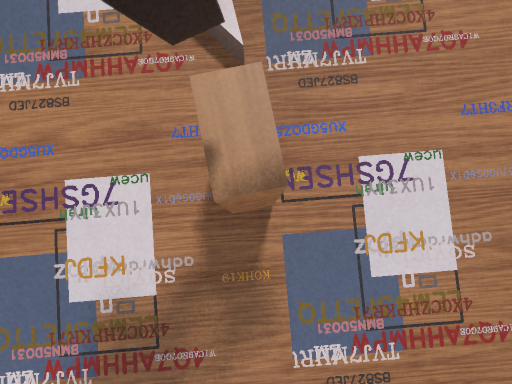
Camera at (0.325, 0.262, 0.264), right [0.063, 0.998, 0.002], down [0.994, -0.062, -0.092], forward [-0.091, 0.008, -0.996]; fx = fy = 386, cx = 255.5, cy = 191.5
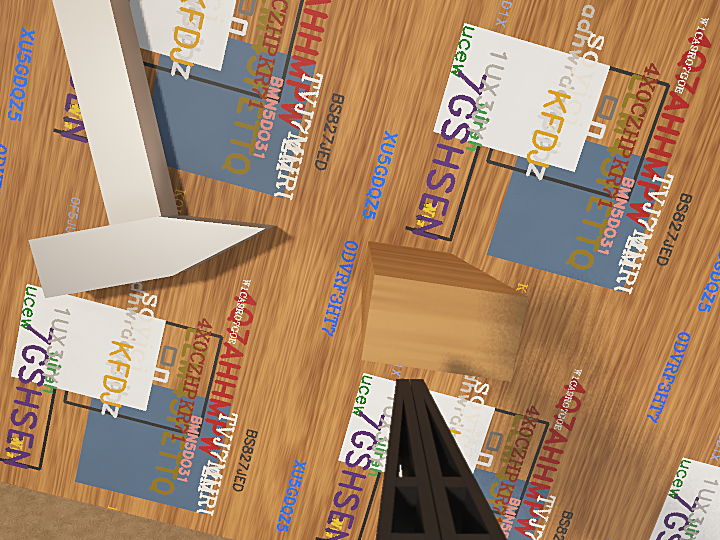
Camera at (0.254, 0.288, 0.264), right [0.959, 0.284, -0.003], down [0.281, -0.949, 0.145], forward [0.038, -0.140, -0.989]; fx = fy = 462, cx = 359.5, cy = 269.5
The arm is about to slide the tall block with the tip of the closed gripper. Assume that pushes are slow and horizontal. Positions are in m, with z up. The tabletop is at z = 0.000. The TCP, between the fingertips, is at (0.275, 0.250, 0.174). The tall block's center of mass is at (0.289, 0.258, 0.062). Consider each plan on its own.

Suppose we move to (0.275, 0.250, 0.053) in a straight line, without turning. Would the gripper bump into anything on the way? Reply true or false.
true

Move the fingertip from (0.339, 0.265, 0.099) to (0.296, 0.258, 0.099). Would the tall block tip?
Yes.

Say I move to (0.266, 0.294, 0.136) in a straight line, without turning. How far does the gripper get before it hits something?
All the way
